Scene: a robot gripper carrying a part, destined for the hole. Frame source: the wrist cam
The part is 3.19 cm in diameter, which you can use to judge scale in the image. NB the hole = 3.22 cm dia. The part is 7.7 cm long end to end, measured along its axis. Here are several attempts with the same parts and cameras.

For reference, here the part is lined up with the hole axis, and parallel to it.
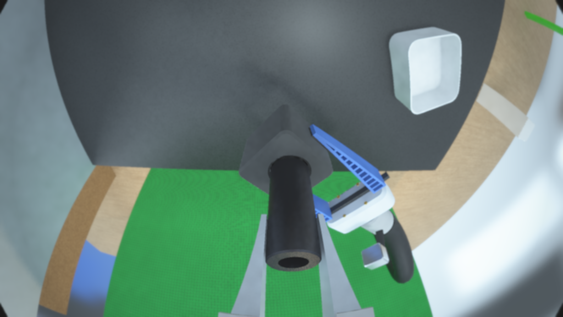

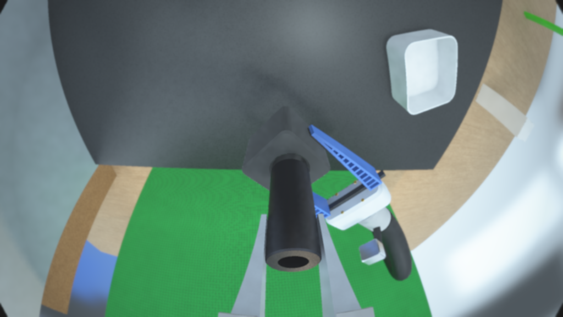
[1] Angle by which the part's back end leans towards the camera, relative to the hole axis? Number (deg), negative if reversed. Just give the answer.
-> 1
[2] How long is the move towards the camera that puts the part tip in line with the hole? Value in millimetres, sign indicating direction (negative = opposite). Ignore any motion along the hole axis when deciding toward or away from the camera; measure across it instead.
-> -4.5

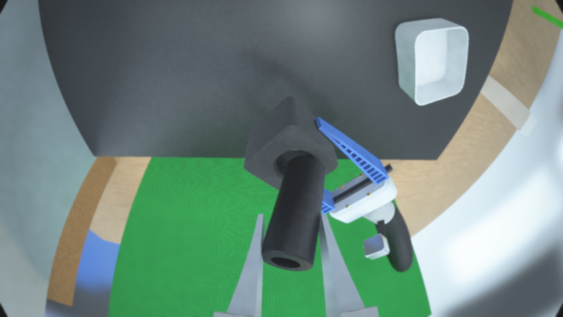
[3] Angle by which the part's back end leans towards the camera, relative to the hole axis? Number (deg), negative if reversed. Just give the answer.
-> 2
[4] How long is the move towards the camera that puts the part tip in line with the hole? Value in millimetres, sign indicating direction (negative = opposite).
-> 1.2
